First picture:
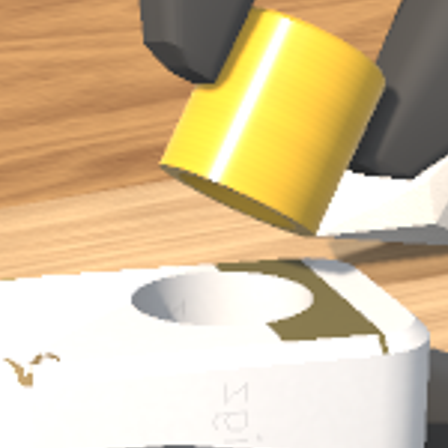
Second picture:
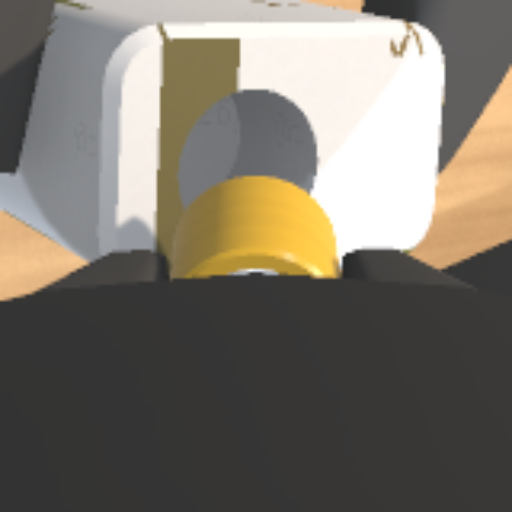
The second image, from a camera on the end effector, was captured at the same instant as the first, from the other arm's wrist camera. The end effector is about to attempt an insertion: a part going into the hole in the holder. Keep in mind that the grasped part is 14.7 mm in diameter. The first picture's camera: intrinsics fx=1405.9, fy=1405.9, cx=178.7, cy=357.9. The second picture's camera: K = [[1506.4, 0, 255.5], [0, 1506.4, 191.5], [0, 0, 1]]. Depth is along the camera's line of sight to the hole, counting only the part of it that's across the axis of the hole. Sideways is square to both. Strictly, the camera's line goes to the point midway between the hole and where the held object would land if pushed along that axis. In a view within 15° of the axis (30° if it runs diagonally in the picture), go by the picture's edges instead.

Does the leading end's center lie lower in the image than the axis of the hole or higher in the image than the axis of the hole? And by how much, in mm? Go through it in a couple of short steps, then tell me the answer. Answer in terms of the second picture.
Leading end at (254, 251), hole at (249, 168)
Gap along the axis ≈ 6.5 mm
Pushed straight in, it lands at (219, 234)
Its miss has a component of 71.9 px toward the bottom of the picture
Scale that way ≈ 10.73 px/mm
Offset = 71.9 / 10.73 = 6.7 mm
Answer: Lower, 6.7 mm
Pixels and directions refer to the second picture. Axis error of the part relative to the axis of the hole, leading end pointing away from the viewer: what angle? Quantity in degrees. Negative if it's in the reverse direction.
23
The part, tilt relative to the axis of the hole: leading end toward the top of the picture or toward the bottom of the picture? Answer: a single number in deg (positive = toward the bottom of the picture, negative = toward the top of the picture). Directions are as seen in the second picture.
-22
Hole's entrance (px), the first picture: (221, 297)
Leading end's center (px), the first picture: (236, 201)
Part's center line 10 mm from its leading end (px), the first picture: (286, 95)
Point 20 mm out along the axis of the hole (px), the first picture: (220, 51)
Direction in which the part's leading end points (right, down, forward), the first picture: [-0.42, 0.91, 0.01]
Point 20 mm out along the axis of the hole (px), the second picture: (372, 217)
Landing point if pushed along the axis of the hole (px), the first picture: (236, 274)
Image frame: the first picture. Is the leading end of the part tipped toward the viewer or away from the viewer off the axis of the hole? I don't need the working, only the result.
Toward
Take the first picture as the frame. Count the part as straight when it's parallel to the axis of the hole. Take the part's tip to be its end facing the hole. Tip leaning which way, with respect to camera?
Toward the camera.
